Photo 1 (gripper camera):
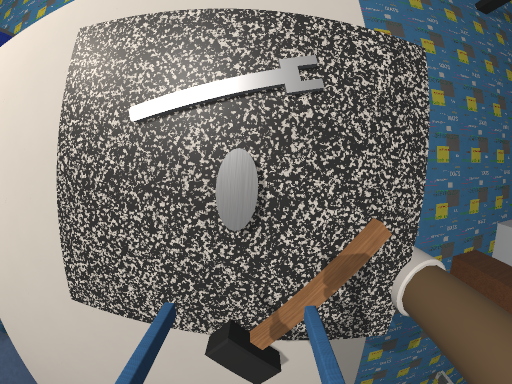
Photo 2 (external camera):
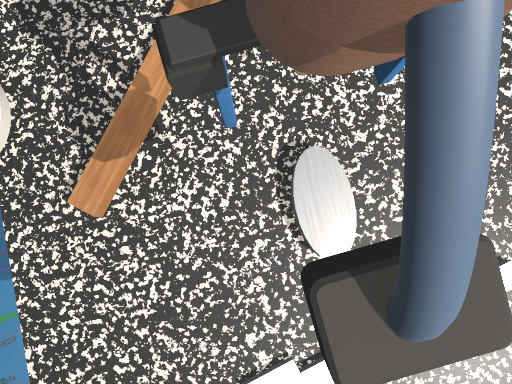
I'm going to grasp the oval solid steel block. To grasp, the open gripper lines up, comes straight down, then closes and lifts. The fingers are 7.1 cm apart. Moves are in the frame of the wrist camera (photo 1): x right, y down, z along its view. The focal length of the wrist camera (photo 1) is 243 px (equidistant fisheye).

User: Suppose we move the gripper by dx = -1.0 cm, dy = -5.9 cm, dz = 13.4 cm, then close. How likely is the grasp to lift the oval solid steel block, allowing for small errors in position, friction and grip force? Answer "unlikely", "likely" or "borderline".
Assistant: likely
